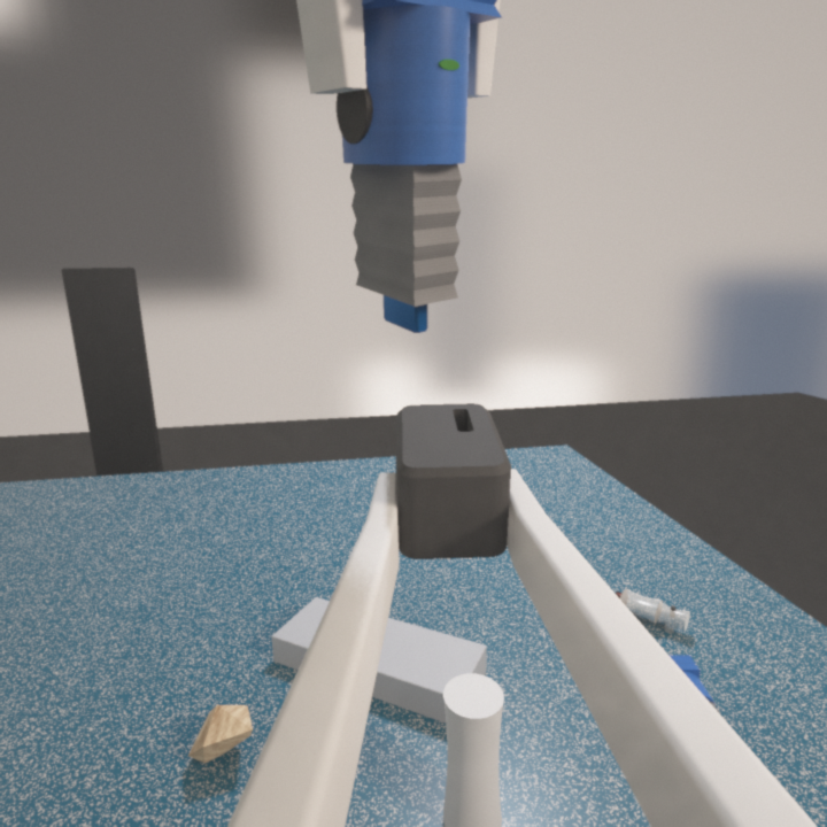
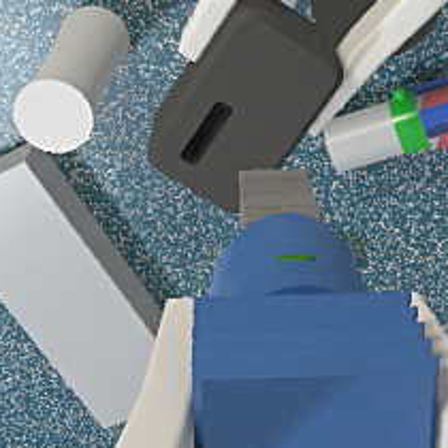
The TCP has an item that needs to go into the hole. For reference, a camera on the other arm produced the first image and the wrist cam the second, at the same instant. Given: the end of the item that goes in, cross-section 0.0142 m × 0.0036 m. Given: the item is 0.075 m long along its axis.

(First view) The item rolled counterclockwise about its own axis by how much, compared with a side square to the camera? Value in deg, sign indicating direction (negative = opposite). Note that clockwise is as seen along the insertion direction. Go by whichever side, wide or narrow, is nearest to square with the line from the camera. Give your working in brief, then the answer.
Across its leading end, its midline runs from (399, 326) to (410, 324)
Square to the camera, that would run from (397, 325) to (412, 325)
So it's rolled about 35° counterclockwise
Answer: 35

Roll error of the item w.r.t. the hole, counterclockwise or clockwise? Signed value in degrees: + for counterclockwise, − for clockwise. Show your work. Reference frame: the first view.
Across its leading end, its midline runs from (399, 326) to (410, 324)
Matched to the hole, that would run from (397, 325) to (412, 325)
So it's rolled about 34° counterclockwise
Answer: 34

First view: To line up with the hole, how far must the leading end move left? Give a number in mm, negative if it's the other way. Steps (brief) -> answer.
Leading end at (405, 325), hole at (462, 419)
Gap along the axis ≈ 24.6 mm
Pushed straight in, it lands at (407, 422)
Its miss has a component of 55.6 px left
Scale that way ≈ 3.98 px/mm
Offset = 55.6 / 3.98 = 14.0 mm
Answer: -14.0

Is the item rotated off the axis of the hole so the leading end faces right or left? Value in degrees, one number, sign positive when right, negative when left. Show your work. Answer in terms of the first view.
Leading end at (405, 325)
50 mm back along its center line: (401, 74)
If it were straight, that would be at (399, 76)
The difference has a component of 3.2 px right
At about 5.11 px/mm, that's 3.2 / 5.11 = 0.6 mm
Its back end leans asin(0.6 / 50) = 1° that way, so its leading end points left
Answer: -1

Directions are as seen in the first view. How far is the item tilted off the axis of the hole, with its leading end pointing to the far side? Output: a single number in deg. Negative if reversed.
4

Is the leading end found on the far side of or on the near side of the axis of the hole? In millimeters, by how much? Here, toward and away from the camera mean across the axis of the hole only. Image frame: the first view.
Near side, 1.5 mm

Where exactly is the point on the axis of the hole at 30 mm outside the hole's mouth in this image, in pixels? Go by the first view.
(465, 300)

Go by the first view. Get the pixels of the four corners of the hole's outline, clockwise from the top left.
(452, 409), (467, 408), (474, 431), (457, 431)

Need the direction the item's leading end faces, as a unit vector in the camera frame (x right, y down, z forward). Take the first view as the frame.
[0.01, 0.90, 0.44]

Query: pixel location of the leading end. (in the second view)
(271, 219)

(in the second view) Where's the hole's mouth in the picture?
(206, 133)

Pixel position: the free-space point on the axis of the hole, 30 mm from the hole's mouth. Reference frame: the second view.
(202, 193)

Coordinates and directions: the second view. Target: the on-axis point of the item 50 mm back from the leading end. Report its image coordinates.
(295, 360)

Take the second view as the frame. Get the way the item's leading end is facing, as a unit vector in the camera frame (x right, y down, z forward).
[-0.01, -0.32, 0.95]

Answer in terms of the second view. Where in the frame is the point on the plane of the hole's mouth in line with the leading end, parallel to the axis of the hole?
(267, 167)

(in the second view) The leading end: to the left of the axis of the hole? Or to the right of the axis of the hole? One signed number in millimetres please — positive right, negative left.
12.0

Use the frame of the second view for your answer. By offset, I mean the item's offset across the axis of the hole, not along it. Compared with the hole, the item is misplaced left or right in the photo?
Right
